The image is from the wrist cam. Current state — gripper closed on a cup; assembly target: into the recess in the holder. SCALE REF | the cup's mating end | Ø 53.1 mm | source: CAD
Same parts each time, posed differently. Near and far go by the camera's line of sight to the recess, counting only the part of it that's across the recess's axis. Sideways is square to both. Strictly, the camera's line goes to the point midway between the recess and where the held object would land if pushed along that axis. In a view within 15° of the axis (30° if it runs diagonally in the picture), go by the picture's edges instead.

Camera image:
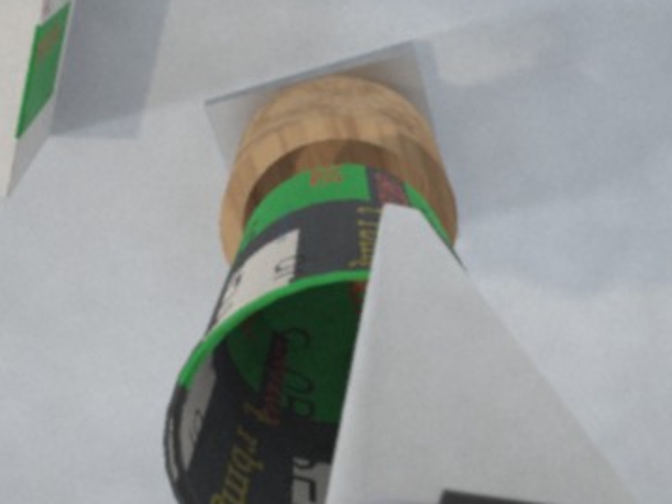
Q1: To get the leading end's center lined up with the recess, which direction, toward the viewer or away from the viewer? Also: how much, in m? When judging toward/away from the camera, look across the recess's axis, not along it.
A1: Away, 0.0027 m
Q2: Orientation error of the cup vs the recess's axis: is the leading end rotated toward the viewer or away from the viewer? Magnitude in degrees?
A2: Away, 5°
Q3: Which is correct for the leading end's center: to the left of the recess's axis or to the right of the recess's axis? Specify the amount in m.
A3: Right, 0.0007 m
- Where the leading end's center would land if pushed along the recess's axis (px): [342, 220]
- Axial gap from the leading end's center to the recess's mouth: 0.0239 m

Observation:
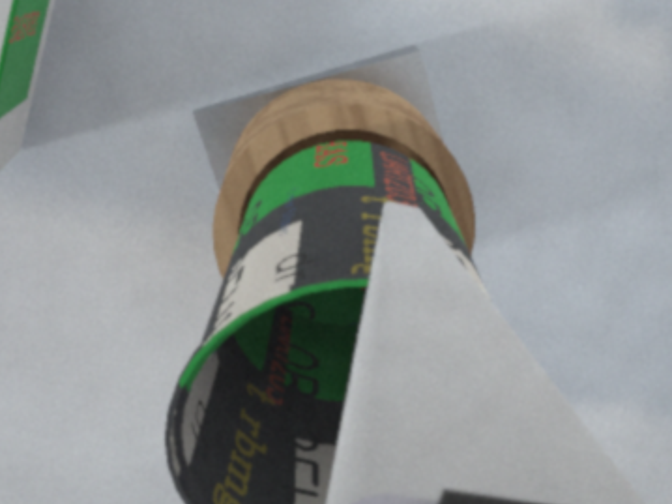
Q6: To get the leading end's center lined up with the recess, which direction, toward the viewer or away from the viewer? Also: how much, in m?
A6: 0.0000 m
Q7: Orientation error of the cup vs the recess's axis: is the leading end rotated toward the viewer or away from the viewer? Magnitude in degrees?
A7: Toward, 7°
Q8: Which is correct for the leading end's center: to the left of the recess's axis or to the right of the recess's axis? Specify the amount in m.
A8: Right, 0.0003 m
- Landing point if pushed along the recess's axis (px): [348, 232]
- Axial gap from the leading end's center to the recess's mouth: 0.0036 m

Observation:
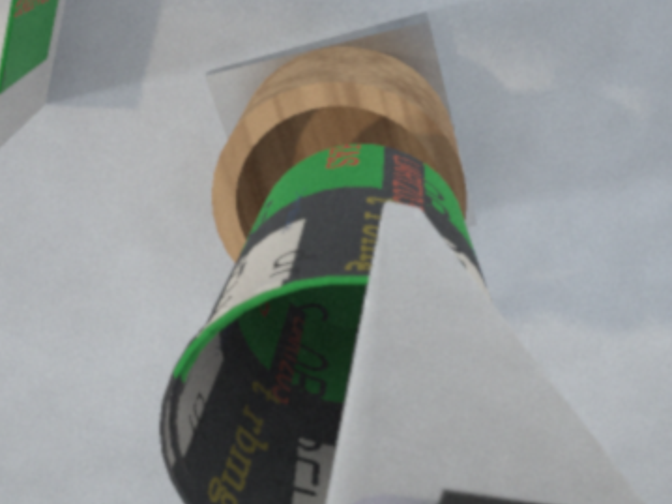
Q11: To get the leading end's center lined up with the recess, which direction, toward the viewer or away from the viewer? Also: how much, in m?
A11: Toward, 0.0041 m
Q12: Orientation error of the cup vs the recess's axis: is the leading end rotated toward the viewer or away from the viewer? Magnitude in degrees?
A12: 0°
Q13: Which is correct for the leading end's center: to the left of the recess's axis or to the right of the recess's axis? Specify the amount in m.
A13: Right, 0.0067 m
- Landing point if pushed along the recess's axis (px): [363, 220]
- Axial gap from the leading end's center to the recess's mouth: 0.0117 m

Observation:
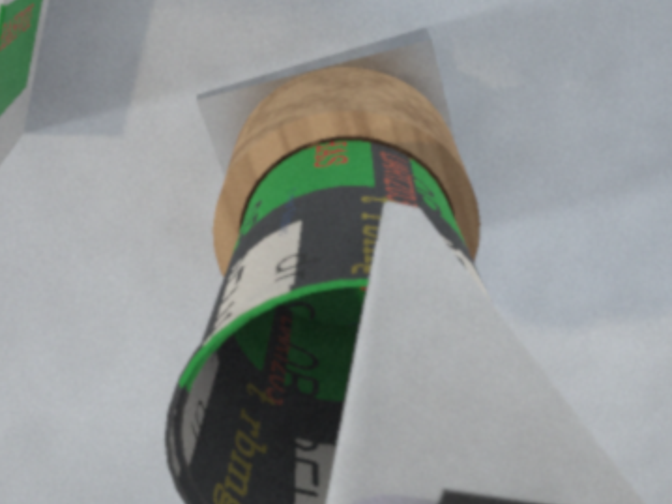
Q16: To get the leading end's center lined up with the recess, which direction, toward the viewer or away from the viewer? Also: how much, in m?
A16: 0.0000 m
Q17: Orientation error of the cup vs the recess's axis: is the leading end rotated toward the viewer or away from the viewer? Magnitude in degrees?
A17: 0°
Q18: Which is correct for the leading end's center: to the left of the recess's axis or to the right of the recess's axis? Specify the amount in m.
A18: 0.0000 m
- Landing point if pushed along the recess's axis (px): [349, 237]
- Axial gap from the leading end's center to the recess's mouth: 0.0004 m

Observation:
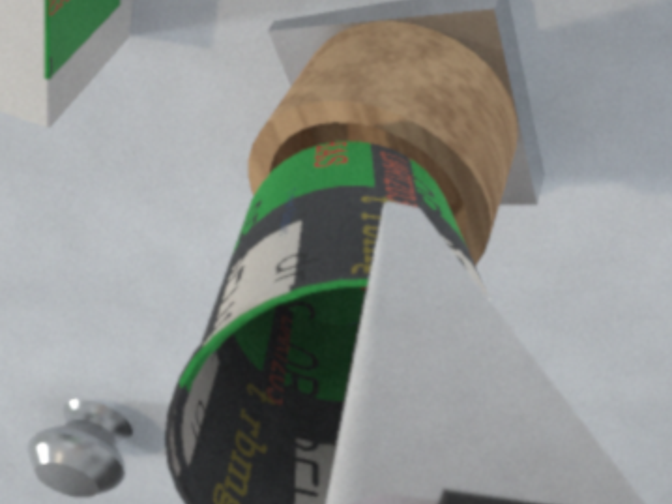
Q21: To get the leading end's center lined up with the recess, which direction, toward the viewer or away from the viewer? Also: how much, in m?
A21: Away, 0.0003 m
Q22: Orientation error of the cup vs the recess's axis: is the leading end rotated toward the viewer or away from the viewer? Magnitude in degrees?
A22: Away, 25°
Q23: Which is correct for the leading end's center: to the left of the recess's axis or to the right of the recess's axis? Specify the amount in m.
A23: Left, 0.0003 m
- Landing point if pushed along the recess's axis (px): [365, 204]
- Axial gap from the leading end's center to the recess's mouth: 0.0127 m

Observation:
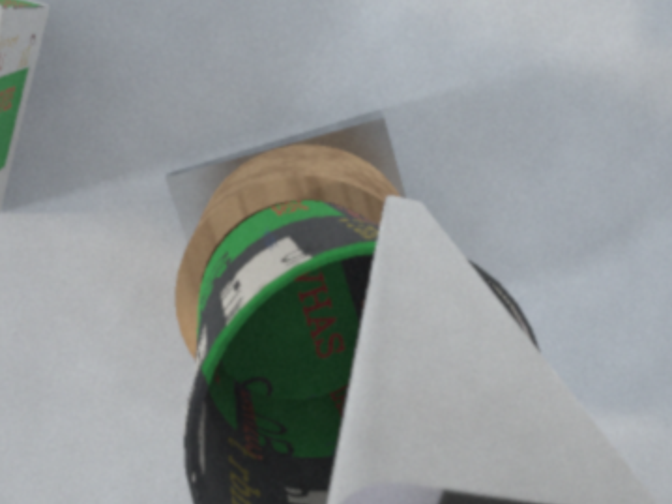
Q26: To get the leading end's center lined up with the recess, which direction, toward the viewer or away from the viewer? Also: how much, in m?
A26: Away, 0.0028 m
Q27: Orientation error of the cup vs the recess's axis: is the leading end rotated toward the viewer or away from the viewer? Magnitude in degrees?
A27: Away, 7°
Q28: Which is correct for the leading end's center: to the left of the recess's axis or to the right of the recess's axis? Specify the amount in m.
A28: Left, 0.0001 m
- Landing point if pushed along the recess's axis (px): [304, 289]
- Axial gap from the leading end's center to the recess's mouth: 0.0086 m

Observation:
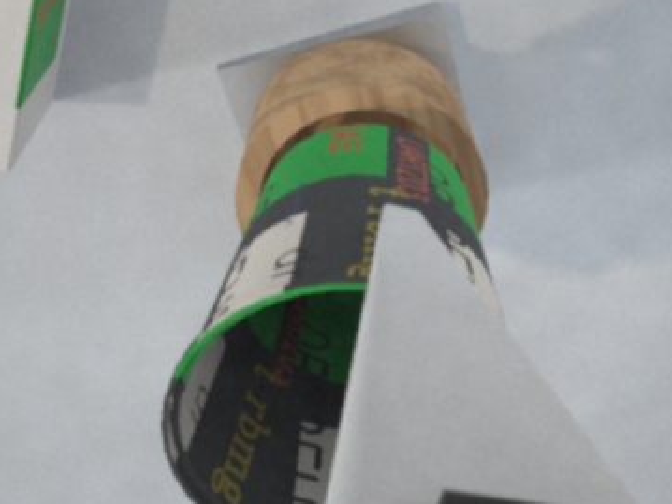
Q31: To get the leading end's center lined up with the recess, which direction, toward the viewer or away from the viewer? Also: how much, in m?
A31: Away, 0.0031 m
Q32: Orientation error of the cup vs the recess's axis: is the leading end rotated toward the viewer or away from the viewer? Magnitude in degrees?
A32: 0°
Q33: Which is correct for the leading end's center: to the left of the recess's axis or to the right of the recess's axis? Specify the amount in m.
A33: Right, 0.0004 m
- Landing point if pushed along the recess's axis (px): [364, 194]
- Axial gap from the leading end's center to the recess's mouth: 0.0132 m

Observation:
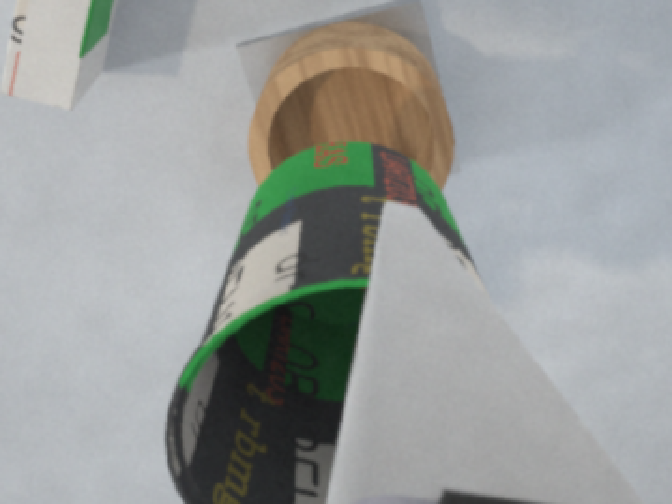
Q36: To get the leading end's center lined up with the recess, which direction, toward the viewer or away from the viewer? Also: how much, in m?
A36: 0.0000 m
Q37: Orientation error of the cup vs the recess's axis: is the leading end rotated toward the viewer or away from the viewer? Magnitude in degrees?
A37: Toward, 1°
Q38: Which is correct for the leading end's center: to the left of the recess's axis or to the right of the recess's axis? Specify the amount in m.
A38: 0.0000 m
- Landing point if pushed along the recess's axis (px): [352, 148]
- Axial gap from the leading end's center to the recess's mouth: 0.0637 m
